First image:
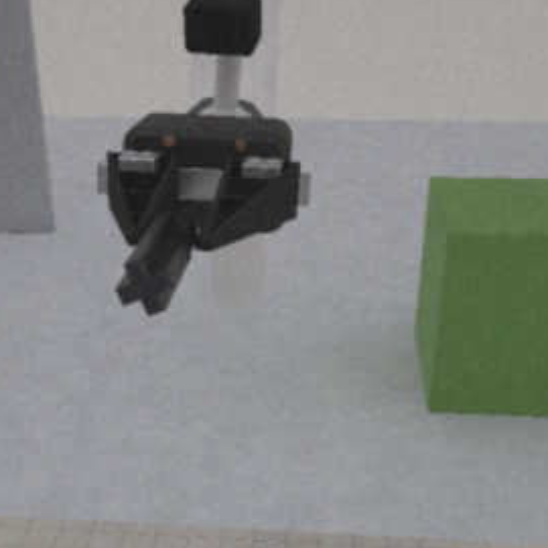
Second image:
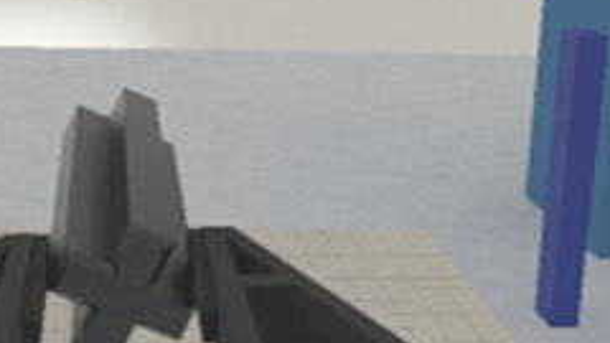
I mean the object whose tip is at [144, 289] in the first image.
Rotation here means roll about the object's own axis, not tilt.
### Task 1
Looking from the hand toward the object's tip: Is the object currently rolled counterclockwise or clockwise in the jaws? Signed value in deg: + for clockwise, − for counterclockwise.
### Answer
+25

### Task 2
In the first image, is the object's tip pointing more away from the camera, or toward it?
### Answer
Toward
